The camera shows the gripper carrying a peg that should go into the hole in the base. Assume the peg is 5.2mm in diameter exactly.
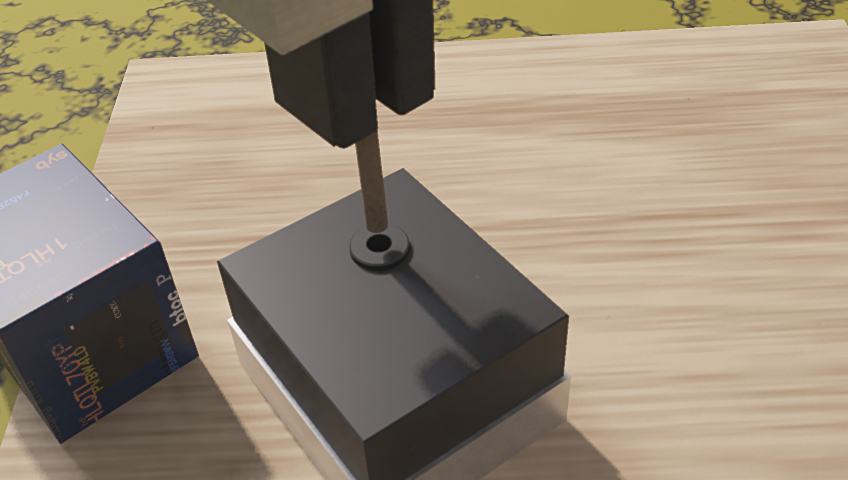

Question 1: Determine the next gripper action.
It's lined up and straight, so guide it straight in.
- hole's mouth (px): x=379, y=243
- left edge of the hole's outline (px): x=366, y=244
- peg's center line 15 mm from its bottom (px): x=371, y=178
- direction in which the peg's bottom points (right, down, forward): [0.06, 0.70, 0.71]
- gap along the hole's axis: 5.4 mm
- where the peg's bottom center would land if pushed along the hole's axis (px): x=379, y=243
